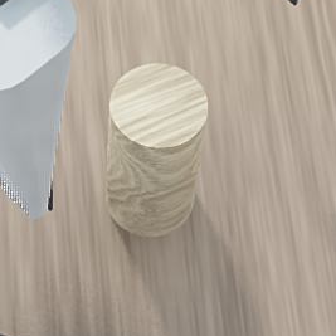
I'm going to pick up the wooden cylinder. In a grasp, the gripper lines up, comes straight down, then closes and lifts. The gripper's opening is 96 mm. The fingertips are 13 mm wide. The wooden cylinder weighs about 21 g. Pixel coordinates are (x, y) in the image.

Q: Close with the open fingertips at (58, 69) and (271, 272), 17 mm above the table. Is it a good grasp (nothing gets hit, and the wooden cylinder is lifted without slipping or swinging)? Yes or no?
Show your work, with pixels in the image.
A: Way in: clear.
The fingers overlap it by 40 mm from their tips.
Width at the pads: 27 mm
Once gripped, the pads press on it head-on.
Weight: about 21 g
Center of mass: (154, 153), 3 mm horizontally from the middle of where it's gripped
The pads can hold that.
Answer: Yes
